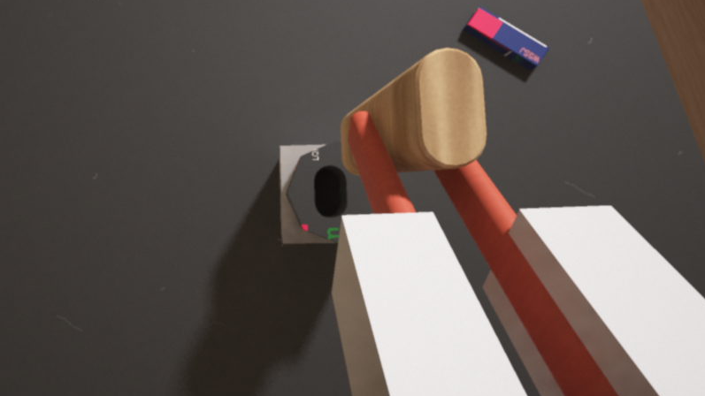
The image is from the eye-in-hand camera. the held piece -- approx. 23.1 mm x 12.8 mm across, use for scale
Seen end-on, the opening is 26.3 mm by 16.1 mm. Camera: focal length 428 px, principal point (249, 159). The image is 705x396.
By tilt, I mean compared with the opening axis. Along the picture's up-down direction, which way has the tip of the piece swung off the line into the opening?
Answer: Upward

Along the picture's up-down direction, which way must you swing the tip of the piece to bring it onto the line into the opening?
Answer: Downward

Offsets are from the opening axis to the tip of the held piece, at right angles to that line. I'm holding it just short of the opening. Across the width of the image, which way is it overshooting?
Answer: To the right.

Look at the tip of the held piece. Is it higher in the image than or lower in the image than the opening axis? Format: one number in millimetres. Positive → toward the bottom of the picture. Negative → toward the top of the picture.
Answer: -15.5

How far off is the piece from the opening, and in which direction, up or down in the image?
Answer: 15.5 mm up

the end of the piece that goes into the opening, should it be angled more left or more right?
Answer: right

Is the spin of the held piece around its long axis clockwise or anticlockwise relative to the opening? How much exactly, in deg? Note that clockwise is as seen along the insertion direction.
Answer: 0.9° anticlockwise

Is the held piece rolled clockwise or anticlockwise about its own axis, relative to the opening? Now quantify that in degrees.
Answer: 0.9° anticlockwise

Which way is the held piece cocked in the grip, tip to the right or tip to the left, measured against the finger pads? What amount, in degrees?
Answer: 0.0°

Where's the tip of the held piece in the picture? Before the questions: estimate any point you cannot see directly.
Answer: (359, 143)

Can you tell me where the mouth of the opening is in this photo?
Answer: (330, 191)

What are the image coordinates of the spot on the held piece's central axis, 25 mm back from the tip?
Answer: (379, 135)

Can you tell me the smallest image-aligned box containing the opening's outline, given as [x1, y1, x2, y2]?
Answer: [314, 165, 347, 218]

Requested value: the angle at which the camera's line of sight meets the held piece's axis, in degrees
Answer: 14.8

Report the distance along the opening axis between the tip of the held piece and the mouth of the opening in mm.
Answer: Can't tell exactly when looking along the axis: probably 46 to 69 mm. A side view would settle it.

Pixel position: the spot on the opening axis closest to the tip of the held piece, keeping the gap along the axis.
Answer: (352, 187)

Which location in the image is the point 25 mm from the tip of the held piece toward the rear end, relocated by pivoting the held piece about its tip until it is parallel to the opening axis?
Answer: (375, 131)

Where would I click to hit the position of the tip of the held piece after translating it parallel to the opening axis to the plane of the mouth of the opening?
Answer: (335, 160)
